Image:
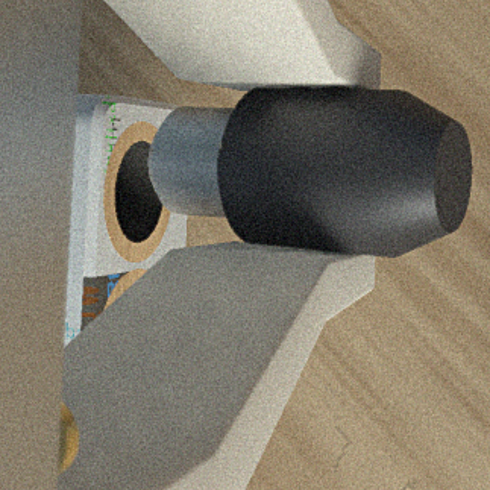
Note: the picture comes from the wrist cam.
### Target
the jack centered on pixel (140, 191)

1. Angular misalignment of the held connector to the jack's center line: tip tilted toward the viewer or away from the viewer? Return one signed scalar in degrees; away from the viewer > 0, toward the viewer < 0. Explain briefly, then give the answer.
Tip at [170, 159]
30 mm back along its center line: [374, 172]
If it were straight, that would be at [385, 165]
The difference has a component of 8.6 px toward the viewer
At about 2.3 px/mm, that's 8.6 / 2.3 = 3.7 mm
Its tail end leans asin(3.7 / 30) = 7° that way, so its tip points away from the viewer
=> 7
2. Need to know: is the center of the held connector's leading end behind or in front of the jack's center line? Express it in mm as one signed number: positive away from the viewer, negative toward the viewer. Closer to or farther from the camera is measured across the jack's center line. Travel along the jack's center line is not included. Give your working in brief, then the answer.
Tip at [170, 159], jack at [140, 191]
Gap along the axis ≈ 10.2 mm
Pushed straight in, it lands at [103, 157]
Its miss has a component of 38.9 px toward the viewer
Scale that way ≈ 3.58 px/mm
Offset = 38.9 / 3.58 = 10.9 mm
=> -10.9
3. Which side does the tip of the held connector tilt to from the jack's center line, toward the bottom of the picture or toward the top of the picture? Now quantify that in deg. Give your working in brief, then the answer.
Tip at [170, 159]
30 mm back along its center line: [374, 172]
If it were straight, that would be at [385, 165]
The difference has a component of 6.8 px toward the bottom of the picture
At about 8.1 px/mm, that's 6.8 / 8.1 = 0.8 mm
Its tail end leans asin(0.8 / 30) = 2° that way, so its tip points toward the top of the picture
=> Up, 2°
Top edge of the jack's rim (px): [143, 140]
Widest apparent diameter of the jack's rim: 102 px
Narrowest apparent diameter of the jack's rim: 50 px
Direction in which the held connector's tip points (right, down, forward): [-0.90, -0.02, 0.43]
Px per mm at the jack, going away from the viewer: 3.4
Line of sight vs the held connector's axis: 55°
